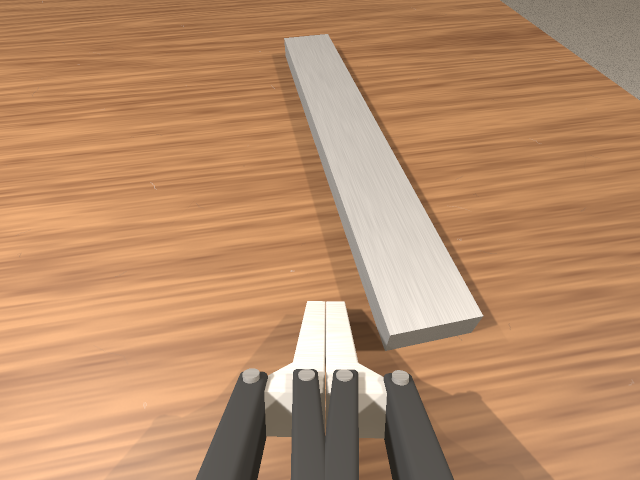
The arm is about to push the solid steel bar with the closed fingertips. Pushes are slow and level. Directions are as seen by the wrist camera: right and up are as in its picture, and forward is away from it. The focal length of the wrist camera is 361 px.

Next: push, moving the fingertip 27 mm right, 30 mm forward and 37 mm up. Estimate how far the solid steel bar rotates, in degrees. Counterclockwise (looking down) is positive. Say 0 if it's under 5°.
8

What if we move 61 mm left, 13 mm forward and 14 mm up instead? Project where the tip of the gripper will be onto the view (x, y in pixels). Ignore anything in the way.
[192, 280]

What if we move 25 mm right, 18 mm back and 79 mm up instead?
[392, 115]

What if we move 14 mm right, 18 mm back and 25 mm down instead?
[364, 394]
